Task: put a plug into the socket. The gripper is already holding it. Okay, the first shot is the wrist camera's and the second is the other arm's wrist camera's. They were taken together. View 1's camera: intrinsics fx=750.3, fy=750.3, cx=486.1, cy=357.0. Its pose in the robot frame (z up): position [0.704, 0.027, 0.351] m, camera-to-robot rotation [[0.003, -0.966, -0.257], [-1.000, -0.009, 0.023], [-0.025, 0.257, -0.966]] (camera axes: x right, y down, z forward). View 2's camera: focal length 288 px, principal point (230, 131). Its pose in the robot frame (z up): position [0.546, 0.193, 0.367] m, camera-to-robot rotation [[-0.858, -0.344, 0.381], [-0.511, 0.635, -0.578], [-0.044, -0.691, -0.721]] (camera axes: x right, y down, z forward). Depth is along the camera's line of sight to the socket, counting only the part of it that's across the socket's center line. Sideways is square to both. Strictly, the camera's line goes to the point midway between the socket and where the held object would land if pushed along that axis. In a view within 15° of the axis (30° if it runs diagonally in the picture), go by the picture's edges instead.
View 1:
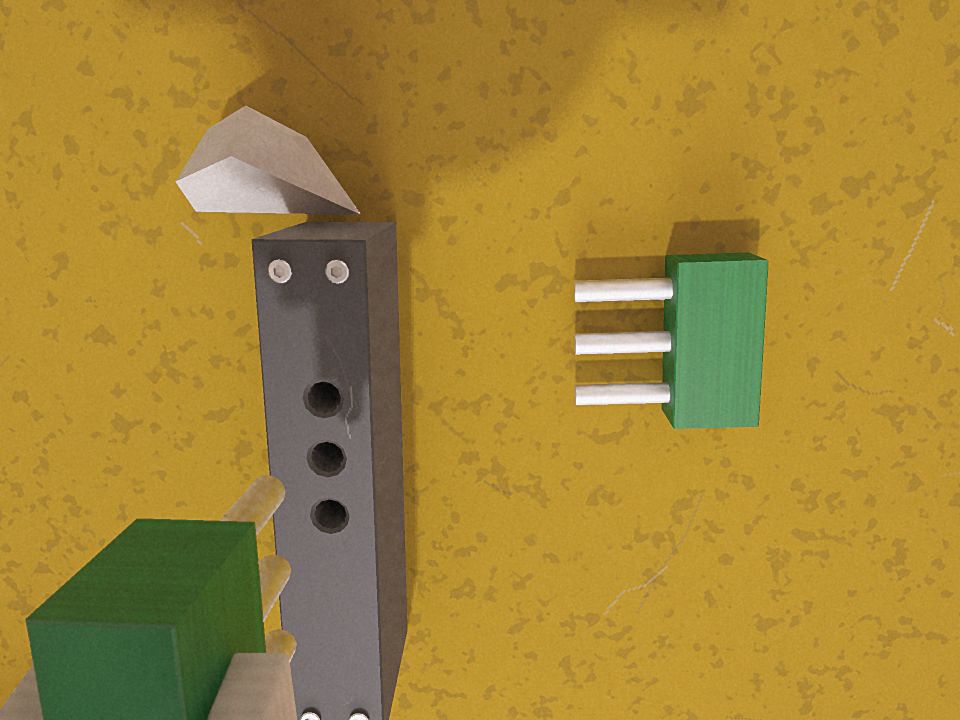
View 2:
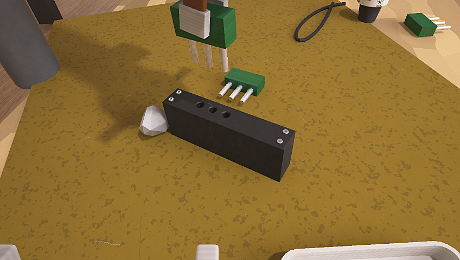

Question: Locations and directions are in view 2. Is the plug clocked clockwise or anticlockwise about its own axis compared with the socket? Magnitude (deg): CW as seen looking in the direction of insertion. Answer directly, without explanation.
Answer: 0°
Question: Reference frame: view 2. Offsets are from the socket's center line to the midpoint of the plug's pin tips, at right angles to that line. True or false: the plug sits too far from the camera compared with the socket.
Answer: True
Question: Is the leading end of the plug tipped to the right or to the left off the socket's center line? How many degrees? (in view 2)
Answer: 1° right
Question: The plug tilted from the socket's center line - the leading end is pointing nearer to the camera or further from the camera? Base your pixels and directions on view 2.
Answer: Further
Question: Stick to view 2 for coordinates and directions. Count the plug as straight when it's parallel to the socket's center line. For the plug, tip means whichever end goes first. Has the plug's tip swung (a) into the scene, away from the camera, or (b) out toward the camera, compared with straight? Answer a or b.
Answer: a
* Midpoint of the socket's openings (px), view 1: (326, 458)
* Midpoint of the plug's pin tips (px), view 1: (274, 569)
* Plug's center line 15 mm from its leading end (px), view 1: (233, 634)
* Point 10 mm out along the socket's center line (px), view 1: (313, 480)
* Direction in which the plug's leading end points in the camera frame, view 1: [0.06, -0.26, 0.96]
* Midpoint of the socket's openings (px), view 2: (212, 109)
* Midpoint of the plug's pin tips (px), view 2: (209, 65)
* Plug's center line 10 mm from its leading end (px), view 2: (208, 52)
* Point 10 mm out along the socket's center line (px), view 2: (211, 99)
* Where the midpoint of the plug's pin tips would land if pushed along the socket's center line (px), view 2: (214, 108)
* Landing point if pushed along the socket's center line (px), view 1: (335, 461)
